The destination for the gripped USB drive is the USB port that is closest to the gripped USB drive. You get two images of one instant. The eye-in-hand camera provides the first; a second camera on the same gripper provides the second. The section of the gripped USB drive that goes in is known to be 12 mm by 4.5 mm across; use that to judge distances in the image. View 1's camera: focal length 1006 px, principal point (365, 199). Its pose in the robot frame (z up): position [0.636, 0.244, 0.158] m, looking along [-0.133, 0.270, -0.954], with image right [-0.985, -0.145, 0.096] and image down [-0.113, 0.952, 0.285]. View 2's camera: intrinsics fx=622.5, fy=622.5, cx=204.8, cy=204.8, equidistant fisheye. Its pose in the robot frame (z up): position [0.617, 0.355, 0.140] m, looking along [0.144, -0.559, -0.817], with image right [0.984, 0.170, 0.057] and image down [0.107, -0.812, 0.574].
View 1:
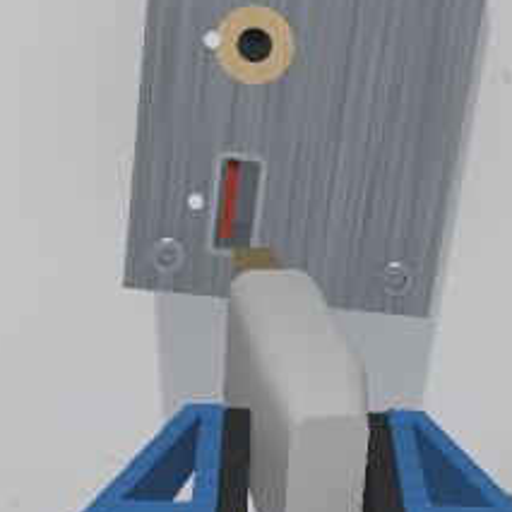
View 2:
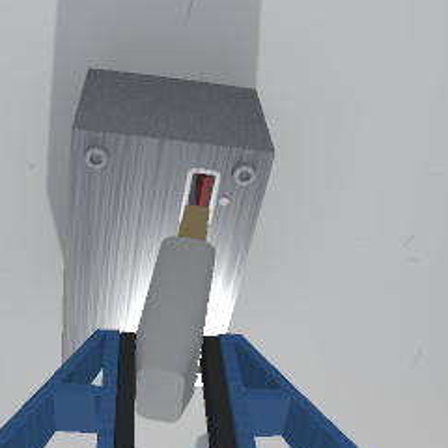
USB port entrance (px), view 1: (236, 205)
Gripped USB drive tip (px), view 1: (250, 296)
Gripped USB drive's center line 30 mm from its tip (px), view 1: (304, 427)
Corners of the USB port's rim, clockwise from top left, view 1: (222, 157), (259, 162), (249, 251), (212, 247)
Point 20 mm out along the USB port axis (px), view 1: (231, 257)
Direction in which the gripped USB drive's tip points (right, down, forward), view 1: [-0.26, -0.29, 0.92]
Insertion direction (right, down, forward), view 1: [-0.10, -0.28, 0.95]
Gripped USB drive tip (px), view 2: (194, 232)
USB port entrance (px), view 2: (199, 198)
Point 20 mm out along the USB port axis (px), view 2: (204, 258)
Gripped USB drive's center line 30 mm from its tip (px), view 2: (168, 353)
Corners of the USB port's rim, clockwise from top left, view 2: (193, 172), (215, 175), (205, 222), (184, 220)
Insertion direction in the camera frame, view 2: [-0.06, -0.57, 0.82]
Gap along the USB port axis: 19 mm
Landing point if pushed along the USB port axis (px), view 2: (190, 177)
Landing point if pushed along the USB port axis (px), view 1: (252, 242)
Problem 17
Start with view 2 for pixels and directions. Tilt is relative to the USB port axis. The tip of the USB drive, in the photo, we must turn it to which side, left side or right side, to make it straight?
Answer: left
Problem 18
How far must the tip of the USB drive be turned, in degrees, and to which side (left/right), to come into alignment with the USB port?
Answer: 10 degrees, left
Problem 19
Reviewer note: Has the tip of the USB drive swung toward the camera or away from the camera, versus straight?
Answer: The tip has swung 2° away from the camera.
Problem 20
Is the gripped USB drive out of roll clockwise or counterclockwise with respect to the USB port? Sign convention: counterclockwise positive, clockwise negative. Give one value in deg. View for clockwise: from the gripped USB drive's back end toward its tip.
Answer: 4
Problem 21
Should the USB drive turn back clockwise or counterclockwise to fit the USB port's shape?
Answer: clockwise
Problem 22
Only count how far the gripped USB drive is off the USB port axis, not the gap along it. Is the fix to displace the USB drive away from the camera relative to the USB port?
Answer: Yes
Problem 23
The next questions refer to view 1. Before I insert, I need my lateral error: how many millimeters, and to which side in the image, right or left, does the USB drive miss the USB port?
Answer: 2 mm, right
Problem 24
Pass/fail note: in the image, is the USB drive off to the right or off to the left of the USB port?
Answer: Off to the right
